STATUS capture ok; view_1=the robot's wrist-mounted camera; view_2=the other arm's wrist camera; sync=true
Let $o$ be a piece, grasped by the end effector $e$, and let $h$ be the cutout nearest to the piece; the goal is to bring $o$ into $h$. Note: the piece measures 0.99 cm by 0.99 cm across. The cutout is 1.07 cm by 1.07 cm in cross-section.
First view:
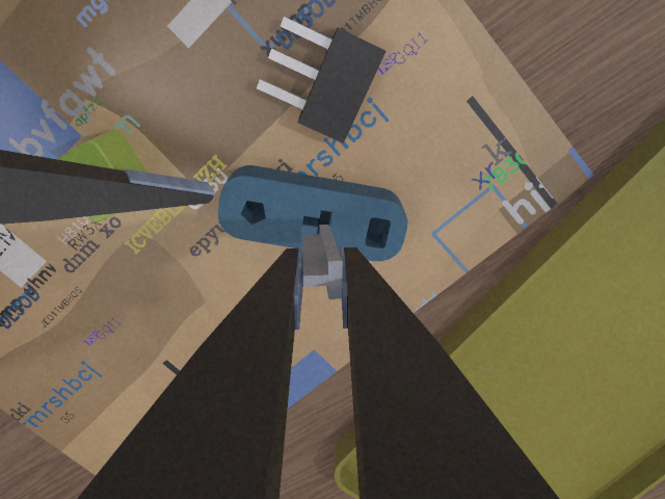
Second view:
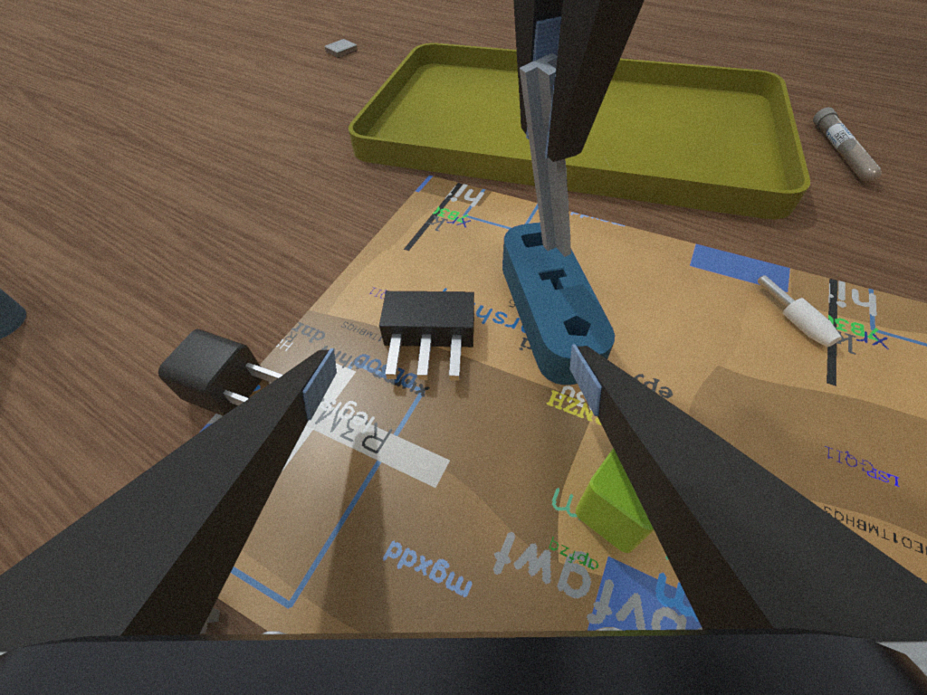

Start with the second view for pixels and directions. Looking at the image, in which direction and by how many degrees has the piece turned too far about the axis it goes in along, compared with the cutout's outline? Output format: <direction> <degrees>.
counterclockwise 11
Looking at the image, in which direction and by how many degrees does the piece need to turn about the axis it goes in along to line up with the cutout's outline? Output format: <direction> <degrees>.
clockwise 11
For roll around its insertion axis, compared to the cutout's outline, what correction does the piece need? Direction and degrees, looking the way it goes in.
Clockwise 11°
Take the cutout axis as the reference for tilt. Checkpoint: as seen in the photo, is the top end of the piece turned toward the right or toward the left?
left
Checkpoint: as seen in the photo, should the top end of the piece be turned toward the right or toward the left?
right
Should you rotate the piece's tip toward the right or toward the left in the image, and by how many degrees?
Toward the left, 11°
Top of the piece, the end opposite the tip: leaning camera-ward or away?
Camera-ward
